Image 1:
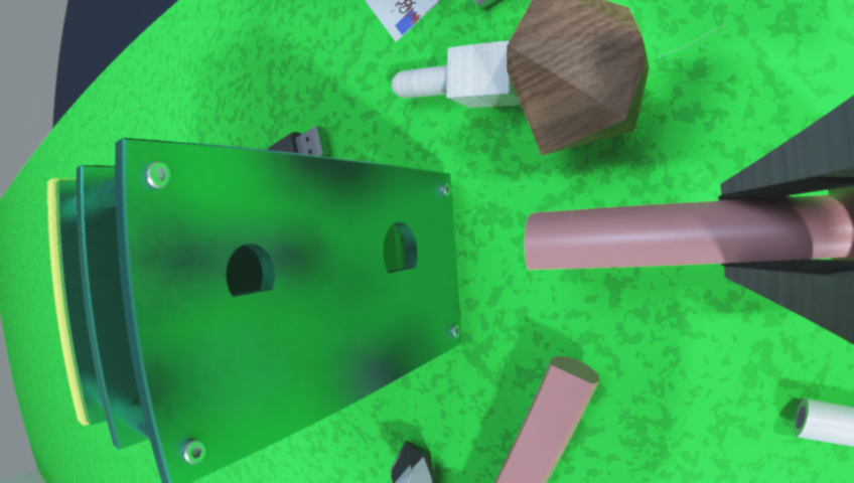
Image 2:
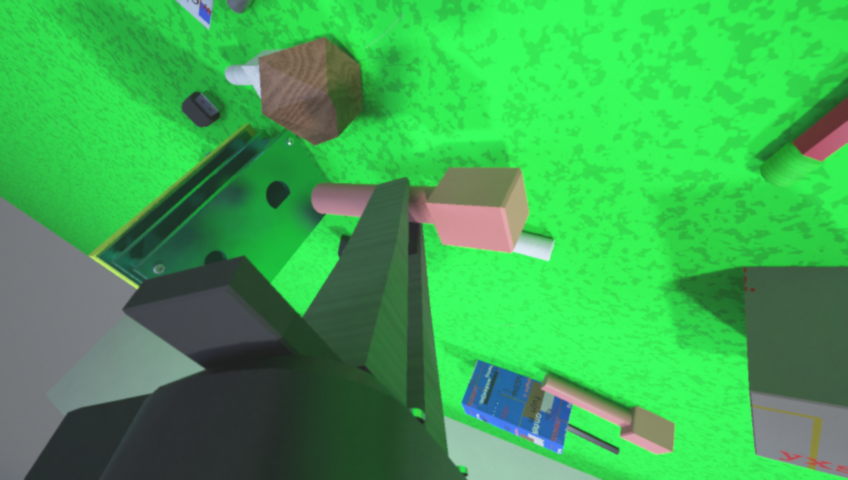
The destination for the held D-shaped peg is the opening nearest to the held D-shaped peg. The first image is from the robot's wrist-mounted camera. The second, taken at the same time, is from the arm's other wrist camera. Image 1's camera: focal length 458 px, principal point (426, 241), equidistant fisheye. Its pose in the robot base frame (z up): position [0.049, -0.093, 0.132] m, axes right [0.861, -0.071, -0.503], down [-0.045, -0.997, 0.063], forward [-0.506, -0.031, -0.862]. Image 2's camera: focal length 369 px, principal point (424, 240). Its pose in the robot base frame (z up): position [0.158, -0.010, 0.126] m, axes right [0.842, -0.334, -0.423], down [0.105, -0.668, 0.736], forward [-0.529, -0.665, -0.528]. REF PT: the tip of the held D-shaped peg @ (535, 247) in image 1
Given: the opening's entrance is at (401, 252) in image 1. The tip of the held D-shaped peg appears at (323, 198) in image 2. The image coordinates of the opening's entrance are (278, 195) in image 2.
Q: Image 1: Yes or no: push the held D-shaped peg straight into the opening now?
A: No. Twist the held D-shaped peg 3 degrees counterclockwise, as seen from its rear end. Then guide it straight in.
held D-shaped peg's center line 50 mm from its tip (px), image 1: (770, 236)
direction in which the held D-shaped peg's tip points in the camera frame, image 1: [-0.86, 0.05, 0.51]
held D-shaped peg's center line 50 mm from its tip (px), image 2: (407, 203)
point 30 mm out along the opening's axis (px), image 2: (317, 197)
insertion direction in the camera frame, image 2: [-0.84, -0.11, 0.53]
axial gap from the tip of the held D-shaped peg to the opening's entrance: 34 mm
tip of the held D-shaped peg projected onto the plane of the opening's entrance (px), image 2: (278, 195)
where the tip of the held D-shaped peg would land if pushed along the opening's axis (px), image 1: (401, 252)
